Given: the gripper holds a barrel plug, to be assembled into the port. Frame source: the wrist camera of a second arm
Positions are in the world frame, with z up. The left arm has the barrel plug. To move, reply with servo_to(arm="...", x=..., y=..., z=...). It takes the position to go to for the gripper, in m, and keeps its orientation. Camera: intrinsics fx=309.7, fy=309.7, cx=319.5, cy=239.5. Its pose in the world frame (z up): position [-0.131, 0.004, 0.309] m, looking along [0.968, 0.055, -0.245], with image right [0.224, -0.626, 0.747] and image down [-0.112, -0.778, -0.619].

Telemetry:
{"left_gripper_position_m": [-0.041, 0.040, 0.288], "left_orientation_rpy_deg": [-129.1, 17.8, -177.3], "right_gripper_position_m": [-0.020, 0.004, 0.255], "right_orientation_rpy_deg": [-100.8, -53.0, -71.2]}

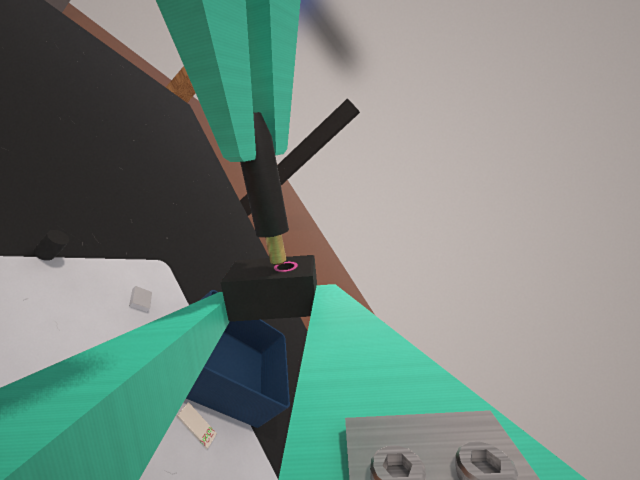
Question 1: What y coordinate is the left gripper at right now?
0.040 m
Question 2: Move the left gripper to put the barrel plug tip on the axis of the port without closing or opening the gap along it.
servo_to(arm="left", x=-0.038, y=0.040, z=0.289)
